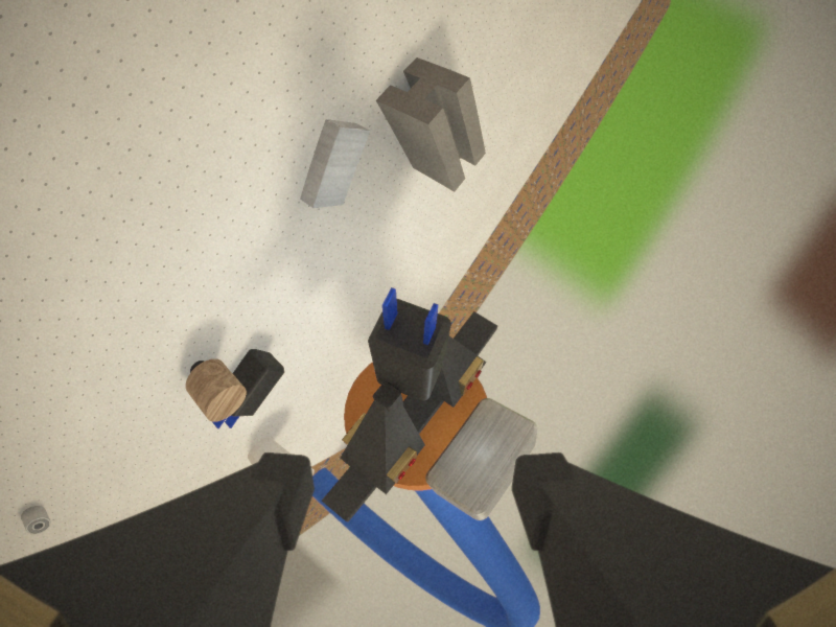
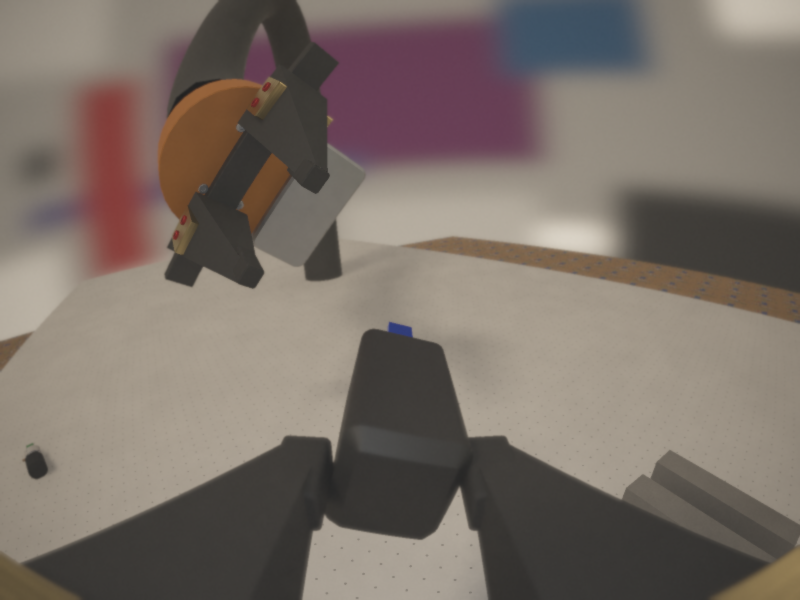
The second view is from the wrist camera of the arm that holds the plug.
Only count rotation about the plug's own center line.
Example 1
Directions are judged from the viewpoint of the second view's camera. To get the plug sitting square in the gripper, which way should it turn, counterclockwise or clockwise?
counterclockwise
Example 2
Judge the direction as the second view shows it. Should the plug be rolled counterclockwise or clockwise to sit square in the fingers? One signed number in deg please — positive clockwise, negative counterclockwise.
-14.5
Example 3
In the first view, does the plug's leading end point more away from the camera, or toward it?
toward
